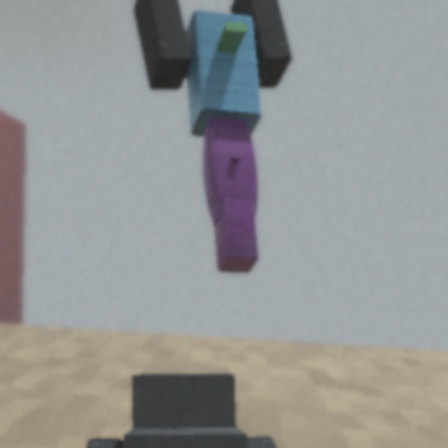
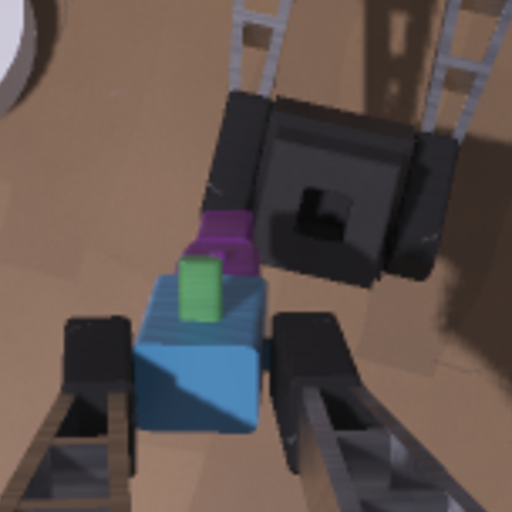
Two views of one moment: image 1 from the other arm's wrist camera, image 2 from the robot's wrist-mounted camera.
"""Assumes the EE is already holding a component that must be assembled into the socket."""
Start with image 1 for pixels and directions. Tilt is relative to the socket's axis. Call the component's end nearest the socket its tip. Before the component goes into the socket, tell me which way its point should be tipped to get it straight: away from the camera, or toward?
Away

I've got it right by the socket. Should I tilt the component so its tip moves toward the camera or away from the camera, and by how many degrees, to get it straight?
Tip away from the camera, 2°

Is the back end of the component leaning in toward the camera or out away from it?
away

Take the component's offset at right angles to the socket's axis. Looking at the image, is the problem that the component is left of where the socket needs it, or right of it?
It's right of it.

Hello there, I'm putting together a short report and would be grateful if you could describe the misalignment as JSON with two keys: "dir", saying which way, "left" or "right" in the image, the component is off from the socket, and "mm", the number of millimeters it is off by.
{"dir": "right", "mm": 10.7}

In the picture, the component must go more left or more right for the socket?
More left

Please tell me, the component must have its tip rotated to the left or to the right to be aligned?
To the left.
